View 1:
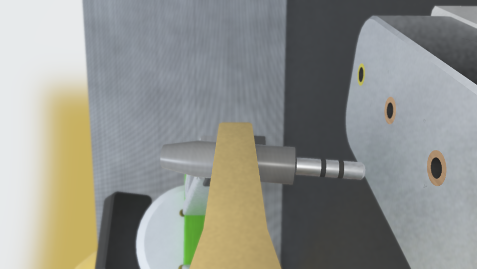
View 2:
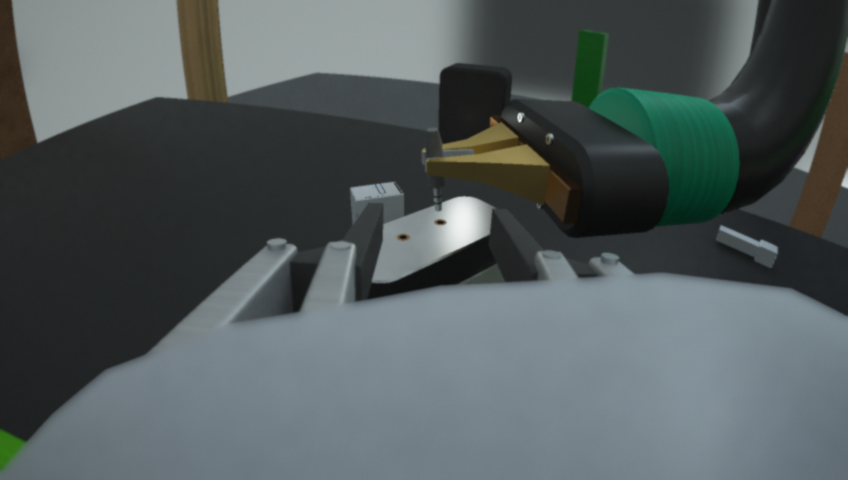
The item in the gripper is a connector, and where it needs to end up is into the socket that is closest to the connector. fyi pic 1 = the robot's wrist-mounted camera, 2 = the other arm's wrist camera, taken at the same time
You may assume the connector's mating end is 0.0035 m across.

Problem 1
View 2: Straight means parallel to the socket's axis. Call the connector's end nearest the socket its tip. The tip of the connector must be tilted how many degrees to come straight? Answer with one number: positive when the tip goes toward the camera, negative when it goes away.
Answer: +4°
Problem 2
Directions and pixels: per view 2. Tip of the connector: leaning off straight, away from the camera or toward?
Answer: Away
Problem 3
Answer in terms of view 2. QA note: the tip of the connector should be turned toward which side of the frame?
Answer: Left
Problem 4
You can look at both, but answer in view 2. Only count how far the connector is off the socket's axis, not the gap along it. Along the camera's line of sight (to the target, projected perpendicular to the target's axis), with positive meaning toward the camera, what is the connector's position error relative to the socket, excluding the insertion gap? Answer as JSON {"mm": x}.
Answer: {"mm": 7.4}
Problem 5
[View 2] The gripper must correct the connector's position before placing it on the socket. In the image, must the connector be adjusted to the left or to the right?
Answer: To the right
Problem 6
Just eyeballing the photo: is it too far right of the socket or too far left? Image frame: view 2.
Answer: It's too far left.
